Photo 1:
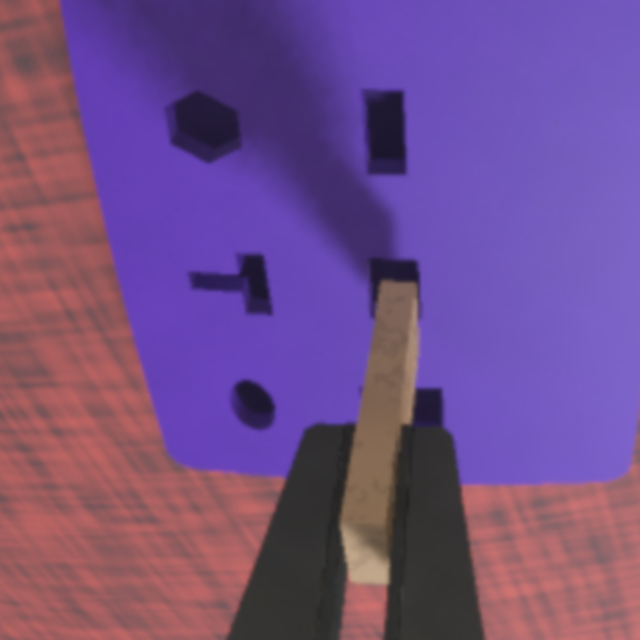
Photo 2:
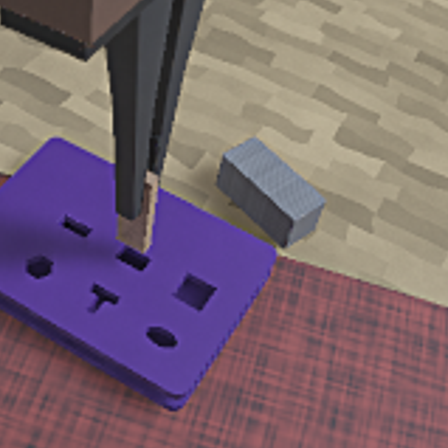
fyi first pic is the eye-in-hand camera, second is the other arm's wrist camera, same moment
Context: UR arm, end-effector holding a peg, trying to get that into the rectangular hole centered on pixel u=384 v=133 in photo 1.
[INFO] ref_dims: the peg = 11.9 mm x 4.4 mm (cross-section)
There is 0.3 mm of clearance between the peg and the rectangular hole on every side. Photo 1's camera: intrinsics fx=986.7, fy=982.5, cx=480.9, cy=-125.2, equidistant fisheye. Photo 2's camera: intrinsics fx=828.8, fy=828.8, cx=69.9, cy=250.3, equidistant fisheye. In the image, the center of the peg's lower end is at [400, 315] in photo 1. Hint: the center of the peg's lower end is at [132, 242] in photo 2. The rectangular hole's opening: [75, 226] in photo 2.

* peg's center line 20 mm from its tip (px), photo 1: [384, 428]
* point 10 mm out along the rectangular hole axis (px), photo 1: [377, 179]
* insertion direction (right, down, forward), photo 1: [0.00, -0.29, 0.96]
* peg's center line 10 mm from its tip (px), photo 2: [134, 225]
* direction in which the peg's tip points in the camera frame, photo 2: [0.00, 0.58, 0.81]
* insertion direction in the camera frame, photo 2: [-0.02, 0.60, 0.80]
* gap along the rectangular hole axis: 6.9 mm
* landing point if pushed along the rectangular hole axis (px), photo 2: [131, 253]
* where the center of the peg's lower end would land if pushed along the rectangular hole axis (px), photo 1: [404, 282]

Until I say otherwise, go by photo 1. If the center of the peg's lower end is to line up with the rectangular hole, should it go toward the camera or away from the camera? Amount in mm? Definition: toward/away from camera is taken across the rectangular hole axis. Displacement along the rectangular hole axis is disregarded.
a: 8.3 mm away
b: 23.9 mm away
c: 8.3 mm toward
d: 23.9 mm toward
d

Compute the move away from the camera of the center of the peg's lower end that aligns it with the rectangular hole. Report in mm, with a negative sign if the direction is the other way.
-23.9

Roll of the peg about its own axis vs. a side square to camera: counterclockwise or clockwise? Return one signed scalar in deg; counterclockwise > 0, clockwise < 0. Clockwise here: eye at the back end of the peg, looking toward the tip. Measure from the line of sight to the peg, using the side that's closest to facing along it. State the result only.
8.2
